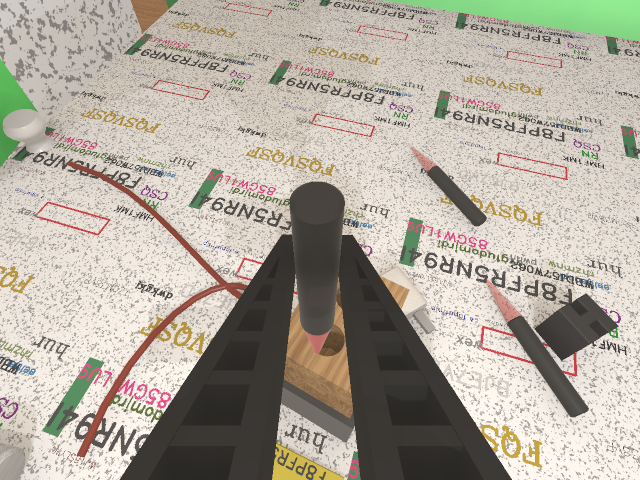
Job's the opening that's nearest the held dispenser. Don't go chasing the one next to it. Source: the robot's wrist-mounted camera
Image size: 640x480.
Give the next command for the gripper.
Move the held dispenser 4.1 mm right and 5.3 mm farther from the camera. Then push it straight in.
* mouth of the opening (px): (327, 339)
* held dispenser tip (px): (317, 351)
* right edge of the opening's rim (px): (344, 339)
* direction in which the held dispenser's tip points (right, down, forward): [-0.01, 0.56, 0.83]
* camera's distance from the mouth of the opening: 17.1 cm
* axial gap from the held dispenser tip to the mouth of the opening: 0.2 mm
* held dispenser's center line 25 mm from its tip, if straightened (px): (317, 328)
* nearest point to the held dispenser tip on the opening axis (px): (327, 339)
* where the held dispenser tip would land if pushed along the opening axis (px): (317, 351)
